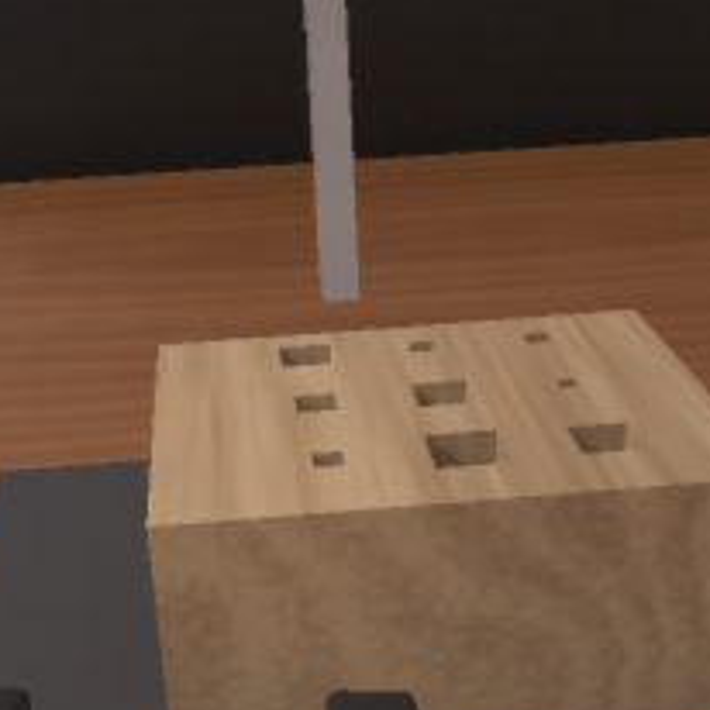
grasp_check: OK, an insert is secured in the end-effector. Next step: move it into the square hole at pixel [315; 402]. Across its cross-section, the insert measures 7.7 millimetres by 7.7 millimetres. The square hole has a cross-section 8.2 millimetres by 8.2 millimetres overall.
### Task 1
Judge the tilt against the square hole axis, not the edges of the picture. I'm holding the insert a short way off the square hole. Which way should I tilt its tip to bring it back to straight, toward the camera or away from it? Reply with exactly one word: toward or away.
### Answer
away

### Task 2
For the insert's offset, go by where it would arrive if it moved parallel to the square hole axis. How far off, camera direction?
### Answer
34.9 mm too far from the camera.

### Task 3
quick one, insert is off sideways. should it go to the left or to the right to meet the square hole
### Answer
to the left
